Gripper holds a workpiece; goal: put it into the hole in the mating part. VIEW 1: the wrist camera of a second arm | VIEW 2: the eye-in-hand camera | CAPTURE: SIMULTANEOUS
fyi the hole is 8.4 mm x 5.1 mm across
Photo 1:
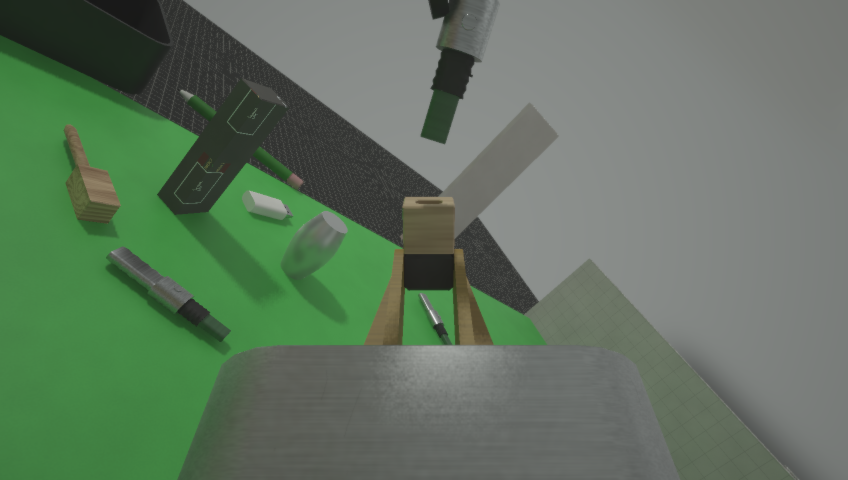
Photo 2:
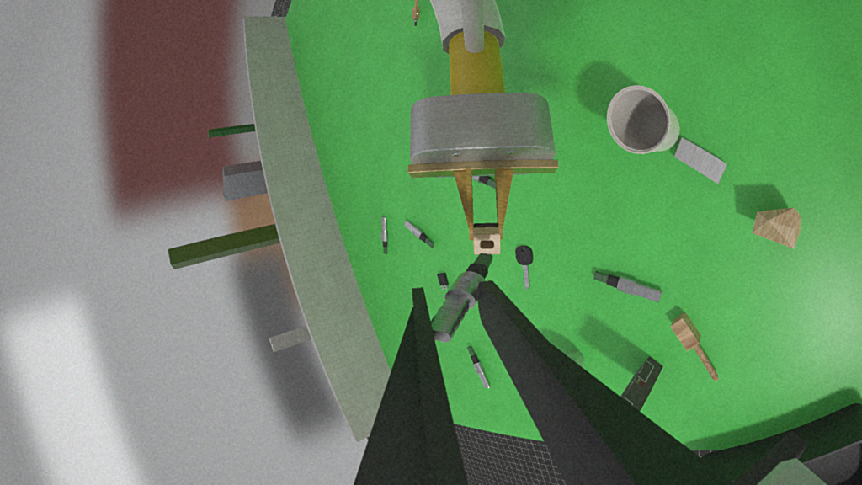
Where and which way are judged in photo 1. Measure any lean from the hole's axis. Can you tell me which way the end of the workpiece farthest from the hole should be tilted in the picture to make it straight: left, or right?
Left

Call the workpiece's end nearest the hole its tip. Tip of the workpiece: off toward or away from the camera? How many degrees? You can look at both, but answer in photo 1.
Toward, 7.1°

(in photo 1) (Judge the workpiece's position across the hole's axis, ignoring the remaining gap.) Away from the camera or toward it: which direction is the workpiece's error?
Away from the camera.

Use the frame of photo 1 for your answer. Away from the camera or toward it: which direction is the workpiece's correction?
Toward the camera.

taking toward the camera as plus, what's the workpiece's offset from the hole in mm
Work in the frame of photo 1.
-1.0 mm

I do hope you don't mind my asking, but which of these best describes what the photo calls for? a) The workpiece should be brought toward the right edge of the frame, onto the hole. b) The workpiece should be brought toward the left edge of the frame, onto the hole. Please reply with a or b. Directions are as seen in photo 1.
b

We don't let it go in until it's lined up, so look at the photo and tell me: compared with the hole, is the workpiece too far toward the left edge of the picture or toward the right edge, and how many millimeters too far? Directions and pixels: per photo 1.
Toward the right edge, 1.2 mm

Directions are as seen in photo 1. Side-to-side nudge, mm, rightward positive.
-1.2 mm
